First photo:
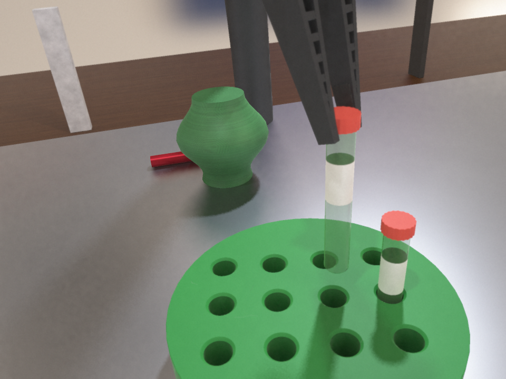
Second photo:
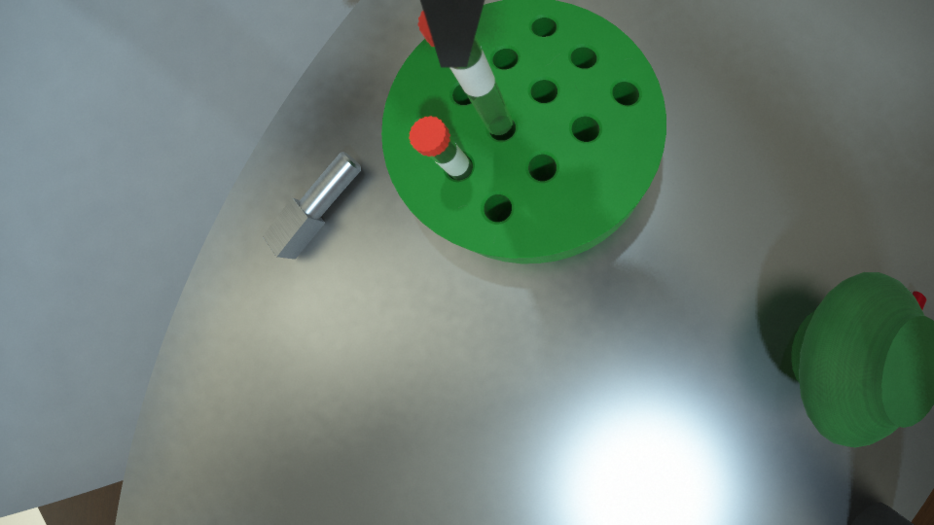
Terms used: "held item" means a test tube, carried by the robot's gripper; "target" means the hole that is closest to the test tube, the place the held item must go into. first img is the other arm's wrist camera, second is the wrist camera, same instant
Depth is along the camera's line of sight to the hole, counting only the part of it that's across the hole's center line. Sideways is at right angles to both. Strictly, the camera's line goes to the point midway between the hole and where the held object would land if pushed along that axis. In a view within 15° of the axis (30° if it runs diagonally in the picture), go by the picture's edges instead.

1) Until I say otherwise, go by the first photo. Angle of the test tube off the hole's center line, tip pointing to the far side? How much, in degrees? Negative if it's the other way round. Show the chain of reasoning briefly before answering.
Tip at [336, 266]
50 mm back along its center line: [338, 198]
If it were straight, that would be at [338, 198]
The difference has a component of 0.1 px to the near side
At about 0.93 px/mm, that's 0.1 / 0.93 = 0.1 mm
Its upper end leans asin(0.1 / 50) = 0° that way
=> 0
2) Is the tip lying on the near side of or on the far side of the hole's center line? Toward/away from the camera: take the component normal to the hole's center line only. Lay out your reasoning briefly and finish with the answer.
The first photo: tip at [336, 266], hole at [333, 296]
The second photo: tip at [499, 123], hole at [501, 127]
Let g be the gap along the axis, d the offset away from the first photo's camera, and s the offset to the right in the first photo
s ≈ 1.1 mm
In the first photo it looks 18.3 mm out along the axis: 0.71 g + 0.7 d = 18.3
In the second photo it looks 2.5 mm out along the axis: 0.42 g - 0.9 d - 0.12 s = 2.5
Solving: g = 19.6 mm, d = 6.2 mm
=> Far side
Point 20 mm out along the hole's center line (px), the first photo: [334, 272]
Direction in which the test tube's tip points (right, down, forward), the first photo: [0.07, 0.86, 0.50]
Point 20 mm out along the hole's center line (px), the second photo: [495, 113]
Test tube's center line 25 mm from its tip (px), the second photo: [489, 104]
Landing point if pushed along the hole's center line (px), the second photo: [505, 135]
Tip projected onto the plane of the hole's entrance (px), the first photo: [335, 289]
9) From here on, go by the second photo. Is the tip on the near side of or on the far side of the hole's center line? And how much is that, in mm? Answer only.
6.3 mm to the near side
